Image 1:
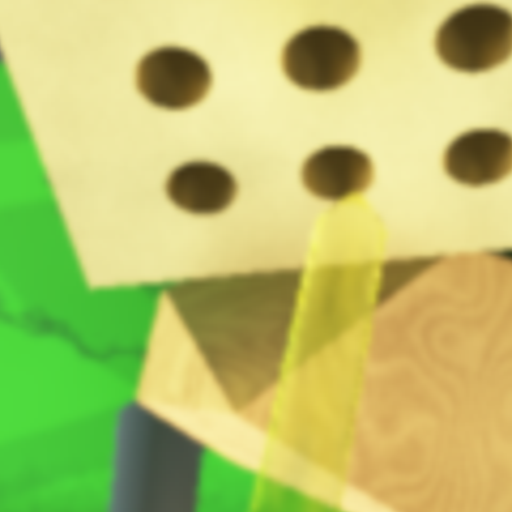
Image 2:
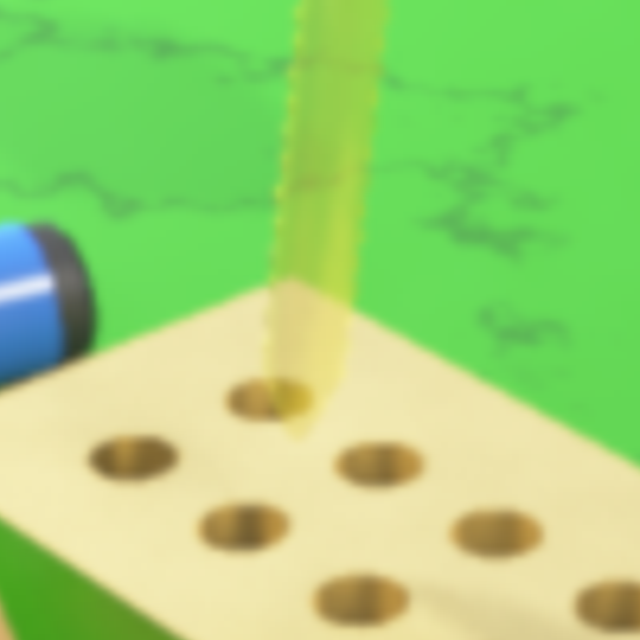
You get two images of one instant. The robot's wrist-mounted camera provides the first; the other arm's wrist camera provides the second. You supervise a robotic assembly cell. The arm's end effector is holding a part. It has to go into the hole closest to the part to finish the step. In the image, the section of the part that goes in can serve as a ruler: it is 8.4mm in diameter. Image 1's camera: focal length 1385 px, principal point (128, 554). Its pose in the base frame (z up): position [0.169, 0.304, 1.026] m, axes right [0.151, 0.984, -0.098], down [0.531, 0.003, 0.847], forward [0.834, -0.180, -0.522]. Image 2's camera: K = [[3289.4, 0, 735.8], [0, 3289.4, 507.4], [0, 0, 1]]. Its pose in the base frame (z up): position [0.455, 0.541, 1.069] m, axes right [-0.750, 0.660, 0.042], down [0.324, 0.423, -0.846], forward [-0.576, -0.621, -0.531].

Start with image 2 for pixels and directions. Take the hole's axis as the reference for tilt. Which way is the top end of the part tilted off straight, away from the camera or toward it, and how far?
Away from the camera, 11.5 degrees
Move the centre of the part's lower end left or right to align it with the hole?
left
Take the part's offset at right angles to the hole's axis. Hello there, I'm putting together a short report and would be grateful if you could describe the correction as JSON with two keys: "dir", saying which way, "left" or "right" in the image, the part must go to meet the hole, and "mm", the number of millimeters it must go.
{"dir": "left", "mm": 5.6}
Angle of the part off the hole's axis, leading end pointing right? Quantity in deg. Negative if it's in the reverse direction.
-7.9
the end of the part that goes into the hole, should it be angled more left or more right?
right
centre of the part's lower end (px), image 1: (356, 200)
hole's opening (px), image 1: (337, 173)
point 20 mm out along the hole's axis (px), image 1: (334, 286)
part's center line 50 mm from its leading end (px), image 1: (304, 465)
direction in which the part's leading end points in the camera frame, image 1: [0.22, -0.70, 0.68]
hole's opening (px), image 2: (243, 527)
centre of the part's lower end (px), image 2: (295, 436)
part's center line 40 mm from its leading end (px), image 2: (338, 50)
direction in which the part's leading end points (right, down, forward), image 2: [-0.15, 0.93, 0.33]
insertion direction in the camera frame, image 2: [-0.04, 0.85, 0.53]
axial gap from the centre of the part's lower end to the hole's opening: 10.3 mm
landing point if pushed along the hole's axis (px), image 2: (298, 522)
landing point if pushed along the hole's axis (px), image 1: (357, 143)
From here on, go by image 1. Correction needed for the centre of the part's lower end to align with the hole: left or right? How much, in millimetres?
left, 2.5 mm
